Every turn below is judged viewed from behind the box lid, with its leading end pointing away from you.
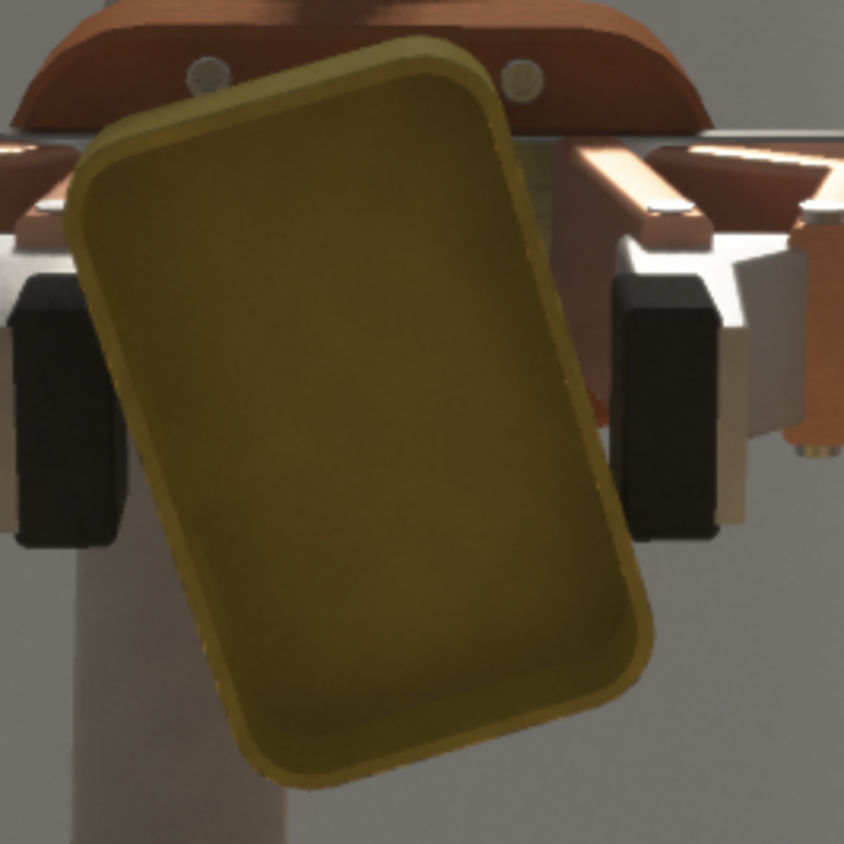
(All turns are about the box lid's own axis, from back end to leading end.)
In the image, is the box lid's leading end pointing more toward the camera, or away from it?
toward
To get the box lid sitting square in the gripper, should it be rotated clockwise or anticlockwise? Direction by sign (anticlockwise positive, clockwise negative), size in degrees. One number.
16.5
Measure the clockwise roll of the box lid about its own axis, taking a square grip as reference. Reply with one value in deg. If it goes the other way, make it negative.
16.5
